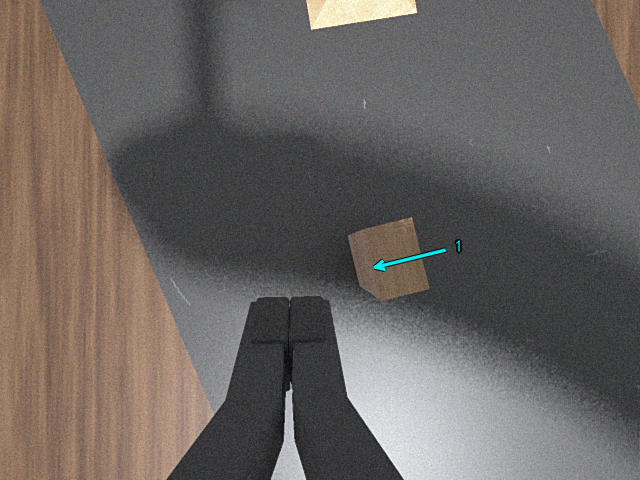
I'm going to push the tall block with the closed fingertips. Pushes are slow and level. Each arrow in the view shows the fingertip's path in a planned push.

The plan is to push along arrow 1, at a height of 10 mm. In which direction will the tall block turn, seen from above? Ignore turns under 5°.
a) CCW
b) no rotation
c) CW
c
